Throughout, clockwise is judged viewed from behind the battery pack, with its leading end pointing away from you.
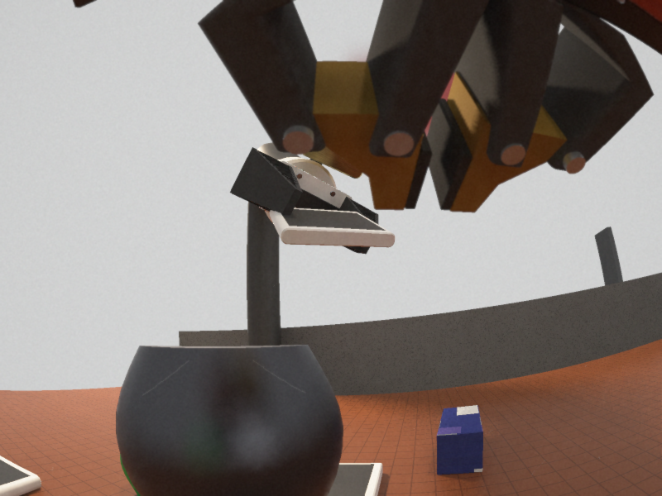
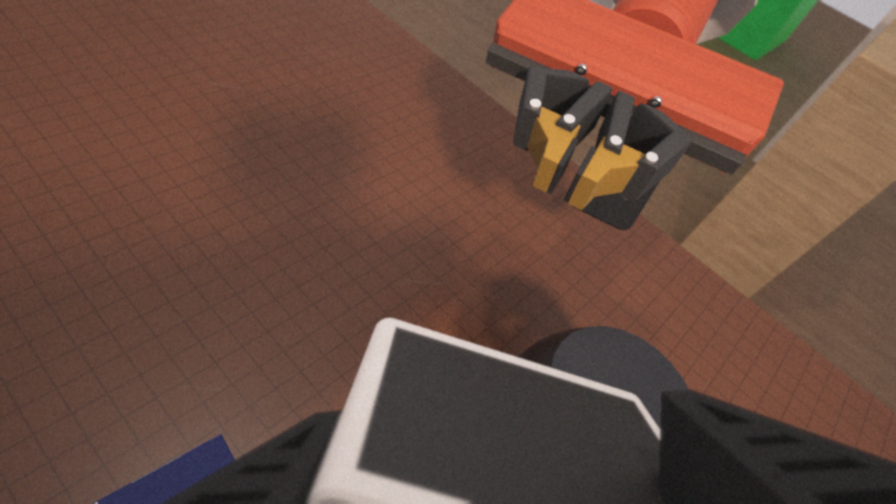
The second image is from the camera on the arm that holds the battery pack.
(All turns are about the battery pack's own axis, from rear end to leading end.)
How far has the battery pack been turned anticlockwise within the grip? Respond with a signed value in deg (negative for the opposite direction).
-23
